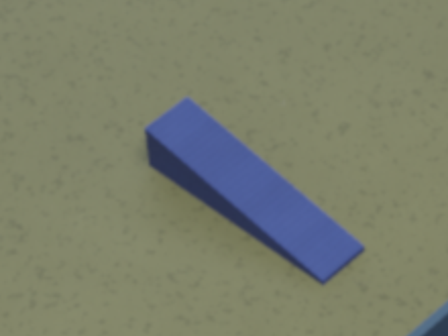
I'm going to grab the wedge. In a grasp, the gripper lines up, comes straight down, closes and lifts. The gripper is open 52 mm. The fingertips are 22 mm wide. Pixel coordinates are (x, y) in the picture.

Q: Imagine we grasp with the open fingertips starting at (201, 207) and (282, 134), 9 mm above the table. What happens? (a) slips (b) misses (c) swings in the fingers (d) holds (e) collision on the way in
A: d
